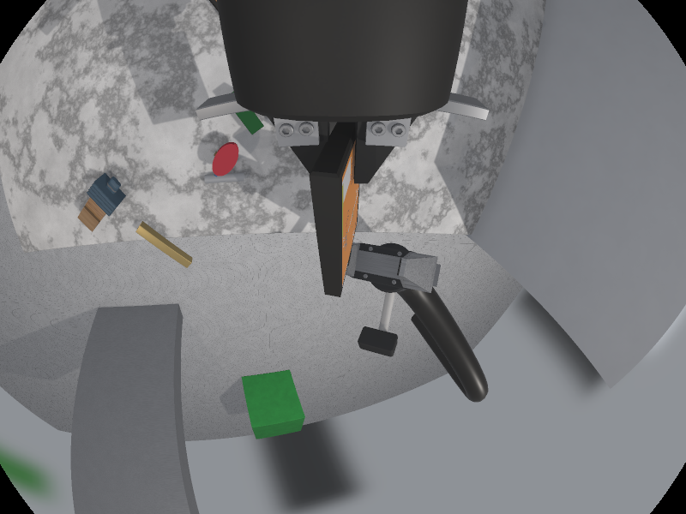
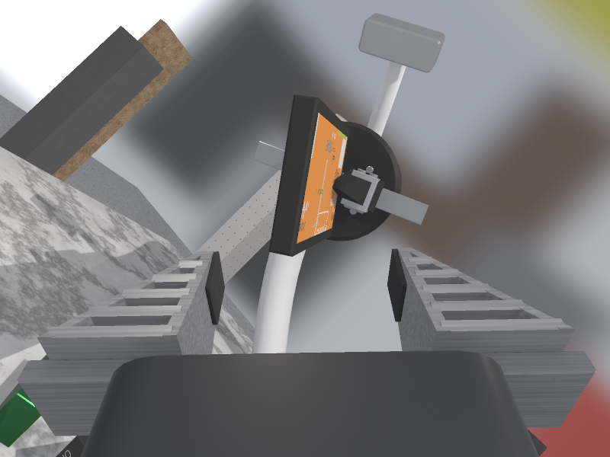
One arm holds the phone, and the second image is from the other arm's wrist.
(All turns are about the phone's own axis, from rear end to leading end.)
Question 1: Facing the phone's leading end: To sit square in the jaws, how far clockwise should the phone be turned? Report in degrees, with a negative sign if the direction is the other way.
11

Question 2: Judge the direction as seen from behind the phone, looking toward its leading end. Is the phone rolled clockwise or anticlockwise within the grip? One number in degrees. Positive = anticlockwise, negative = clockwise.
-11

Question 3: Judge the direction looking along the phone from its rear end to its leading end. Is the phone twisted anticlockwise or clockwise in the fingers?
clockwise

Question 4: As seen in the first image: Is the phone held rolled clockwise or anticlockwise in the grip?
clockwise

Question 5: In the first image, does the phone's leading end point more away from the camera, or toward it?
away
